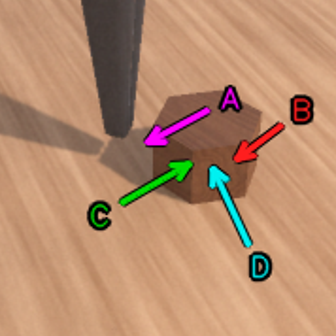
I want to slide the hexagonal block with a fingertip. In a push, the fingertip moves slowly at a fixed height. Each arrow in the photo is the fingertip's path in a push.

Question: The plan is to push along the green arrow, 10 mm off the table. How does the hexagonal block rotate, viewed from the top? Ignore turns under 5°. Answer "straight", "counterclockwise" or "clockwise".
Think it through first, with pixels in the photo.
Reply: The push goes from (122, 202) to (188, 164).
In the photo, it goes mostly right.
The center of mass is at (206, 146). Projected to the push's height, it's at (206, 153).
The push's line passes through the center of mass.
Pushing right, through the center of mass, slides it with almost no turn.
Answer: straight
